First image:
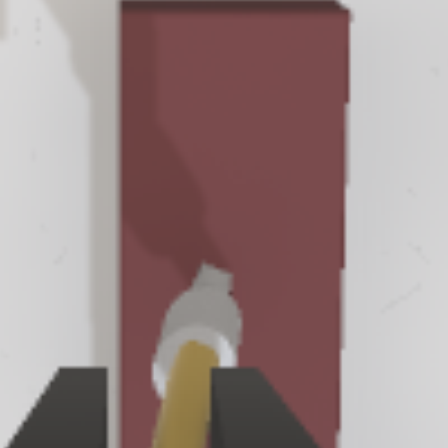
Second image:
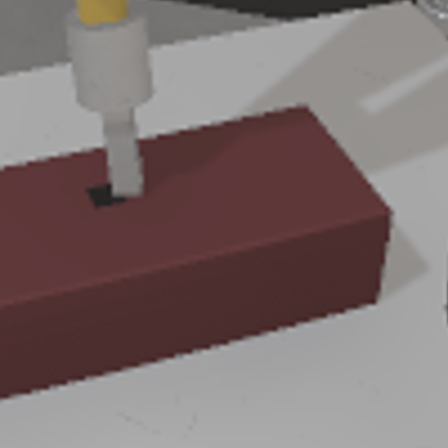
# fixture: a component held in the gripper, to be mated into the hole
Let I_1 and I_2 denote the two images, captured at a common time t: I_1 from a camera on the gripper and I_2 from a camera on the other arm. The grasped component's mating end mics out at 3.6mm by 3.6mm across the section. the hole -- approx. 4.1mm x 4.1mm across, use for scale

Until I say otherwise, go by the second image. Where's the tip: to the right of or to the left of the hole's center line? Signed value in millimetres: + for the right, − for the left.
+3

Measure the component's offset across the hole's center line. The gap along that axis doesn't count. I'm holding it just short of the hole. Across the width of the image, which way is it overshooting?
To the right.

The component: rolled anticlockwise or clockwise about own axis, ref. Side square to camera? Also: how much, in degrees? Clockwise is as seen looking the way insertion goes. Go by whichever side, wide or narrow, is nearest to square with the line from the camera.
Can't tell exactly from this view: somewhere between 30 deg clockwise and 28 deg anticlockwise. I'd look again from closer, or from another side.
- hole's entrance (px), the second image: [106, 195]

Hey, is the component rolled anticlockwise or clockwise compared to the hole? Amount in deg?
Hard to tell from this view: somewhere between 25 deg clockwise and 8 deg anticlockwise. I'd look again from closer, or from another side.

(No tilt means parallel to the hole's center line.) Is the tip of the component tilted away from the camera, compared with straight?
No

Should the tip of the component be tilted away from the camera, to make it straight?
Yes
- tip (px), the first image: [211, 282]
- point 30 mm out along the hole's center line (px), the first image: [225, 395]
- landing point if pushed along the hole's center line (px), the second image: [127, 190]

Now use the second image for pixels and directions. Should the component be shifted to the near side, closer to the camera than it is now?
Yes
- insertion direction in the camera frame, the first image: [0.00, -0.21, 0.98]

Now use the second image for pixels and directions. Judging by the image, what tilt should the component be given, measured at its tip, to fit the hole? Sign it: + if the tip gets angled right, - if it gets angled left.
-7°

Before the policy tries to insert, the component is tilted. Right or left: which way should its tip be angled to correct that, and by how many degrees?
Left, 7 degrees
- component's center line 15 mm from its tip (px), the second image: [113, 84]
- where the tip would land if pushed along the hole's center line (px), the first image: [211, 281]
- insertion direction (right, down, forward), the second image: [0.01, 0.83, 0.56]
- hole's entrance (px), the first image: [211, 306]
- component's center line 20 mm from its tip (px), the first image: [197, 351]
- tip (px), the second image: [127, 187]
